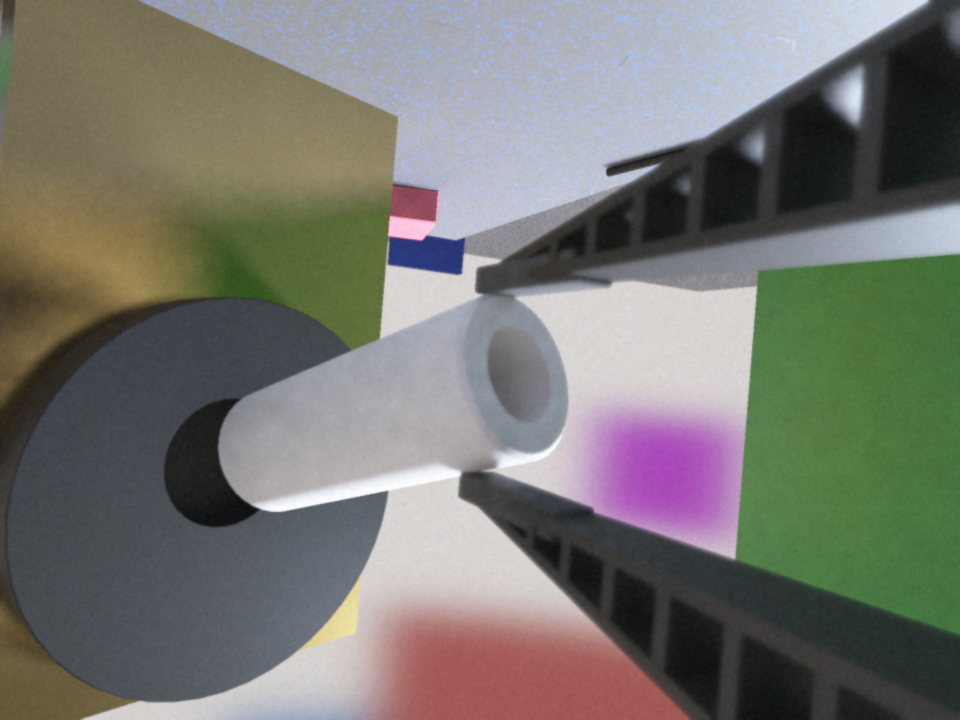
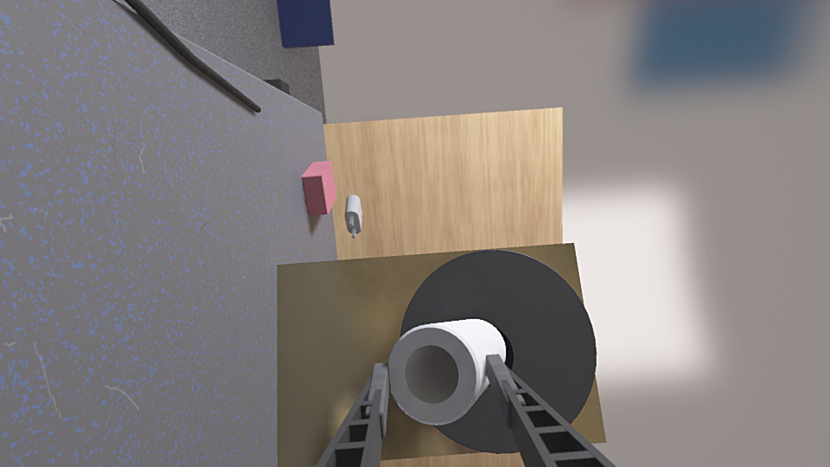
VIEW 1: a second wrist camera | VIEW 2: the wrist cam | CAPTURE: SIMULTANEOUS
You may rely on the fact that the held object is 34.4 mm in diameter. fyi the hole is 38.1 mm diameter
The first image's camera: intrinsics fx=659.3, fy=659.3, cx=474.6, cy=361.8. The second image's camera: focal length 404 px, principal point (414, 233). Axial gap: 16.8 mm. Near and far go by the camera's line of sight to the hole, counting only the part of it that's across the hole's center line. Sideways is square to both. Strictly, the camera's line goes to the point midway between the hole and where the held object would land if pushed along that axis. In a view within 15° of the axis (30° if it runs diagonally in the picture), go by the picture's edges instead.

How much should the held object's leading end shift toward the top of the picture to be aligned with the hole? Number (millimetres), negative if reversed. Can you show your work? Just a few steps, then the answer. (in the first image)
Tip at (276, 449), hole at (229, 462)
Gap along the axis ≈ 16.8 mm
Pushed straight in, it lands at (246, 441)
Its miss has a component of 25.5 px toward the top of the picture
Scale that way ≈ 3.45 px/mm
Offset = 25.5 / 3.45 = 7.4 mm
Answer: -7.4
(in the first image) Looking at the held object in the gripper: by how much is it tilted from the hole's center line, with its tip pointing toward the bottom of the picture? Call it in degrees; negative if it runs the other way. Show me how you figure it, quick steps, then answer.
Tip at (276, 449)
50 mm back along its center line: (391, 413)
If it were straight, that would be at (393, 480)
The difference has a component of 63.0 px toward the top of the picture
At about 4.31 px/mm, that's 63.0 / 4.31 = 14.6 mm
Its back end leans asin(14.6 / 50) = 17° that way, so its tip points toward the bottom of the picture
Answer: 17
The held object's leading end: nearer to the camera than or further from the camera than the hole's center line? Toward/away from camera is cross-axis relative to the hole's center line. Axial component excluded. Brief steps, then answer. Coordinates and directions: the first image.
Tip at (276, 449), hole at (229, 462)
Gap along the axis ≈ 16.8 mm
Pushed straight in, it lands at (246, 441)
Its miss has a component of 8.3 px further from the camera
Scale that way ≈ 3.02 px/mm
Offset = 8.3 / 3.02 = 2.7 mm
Answer: Further
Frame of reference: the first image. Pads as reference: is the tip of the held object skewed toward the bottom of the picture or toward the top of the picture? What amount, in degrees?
18° down
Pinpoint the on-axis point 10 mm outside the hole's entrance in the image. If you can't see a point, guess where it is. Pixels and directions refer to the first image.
(246, 468)
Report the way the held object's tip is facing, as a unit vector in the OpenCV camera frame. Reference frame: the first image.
[-0.73, 0.25, 0.63]
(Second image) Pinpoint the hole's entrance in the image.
(482, 355)
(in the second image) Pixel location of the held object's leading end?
(474, 350)
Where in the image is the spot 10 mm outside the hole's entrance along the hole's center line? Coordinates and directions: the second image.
(484, 357)
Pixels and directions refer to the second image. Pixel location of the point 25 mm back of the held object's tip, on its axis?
(466, 355)
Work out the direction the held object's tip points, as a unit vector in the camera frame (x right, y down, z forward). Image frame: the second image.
[0.31, 0.18, 0.93]
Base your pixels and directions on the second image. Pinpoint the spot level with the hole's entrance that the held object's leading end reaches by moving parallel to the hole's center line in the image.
(470, 348)
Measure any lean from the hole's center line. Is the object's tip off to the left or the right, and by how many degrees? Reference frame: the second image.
The right, 18°
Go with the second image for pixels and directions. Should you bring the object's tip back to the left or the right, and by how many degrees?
The left, 18°
